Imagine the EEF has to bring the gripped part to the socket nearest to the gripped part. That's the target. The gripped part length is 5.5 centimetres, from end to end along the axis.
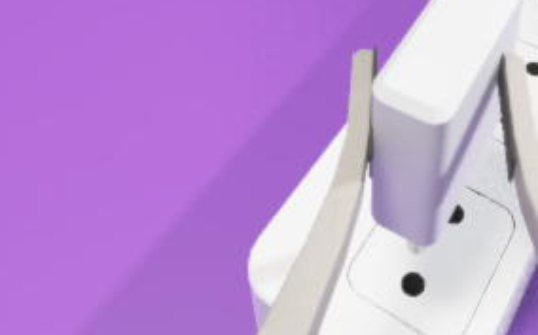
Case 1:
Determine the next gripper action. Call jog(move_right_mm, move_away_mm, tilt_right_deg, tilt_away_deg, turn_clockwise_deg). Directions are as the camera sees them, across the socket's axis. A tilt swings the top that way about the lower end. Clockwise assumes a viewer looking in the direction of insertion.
jog(0.2, 0.5, 0, 0, 2)
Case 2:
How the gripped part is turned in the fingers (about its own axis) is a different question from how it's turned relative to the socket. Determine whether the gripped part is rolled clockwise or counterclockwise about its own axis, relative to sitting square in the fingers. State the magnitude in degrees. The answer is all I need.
Clockwise, 27.2 degrees
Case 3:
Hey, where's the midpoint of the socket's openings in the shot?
(433, 247)
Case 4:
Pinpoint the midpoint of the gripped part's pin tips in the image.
(436, 207)
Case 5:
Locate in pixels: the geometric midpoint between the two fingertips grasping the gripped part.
(437, 60)
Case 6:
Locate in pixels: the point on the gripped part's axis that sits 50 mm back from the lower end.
(453, 45)
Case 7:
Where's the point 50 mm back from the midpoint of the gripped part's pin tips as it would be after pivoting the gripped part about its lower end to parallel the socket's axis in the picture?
(453, 45)
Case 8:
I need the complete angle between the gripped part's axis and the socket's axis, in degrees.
0.0 degrees
